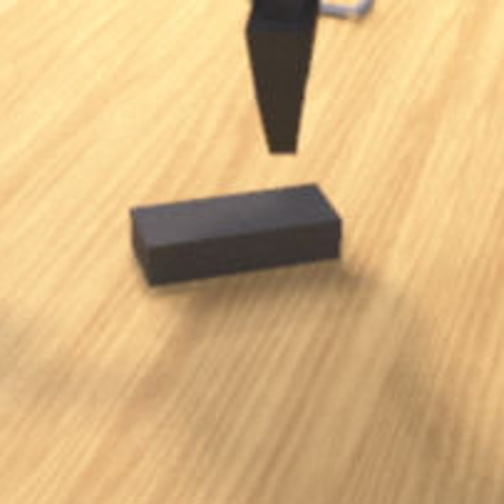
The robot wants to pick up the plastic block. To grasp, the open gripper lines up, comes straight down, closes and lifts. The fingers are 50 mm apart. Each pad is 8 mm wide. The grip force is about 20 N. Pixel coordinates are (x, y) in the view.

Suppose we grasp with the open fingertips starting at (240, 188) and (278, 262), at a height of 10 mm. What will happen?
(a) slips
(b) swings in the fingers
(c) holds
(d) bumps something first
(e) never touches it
c
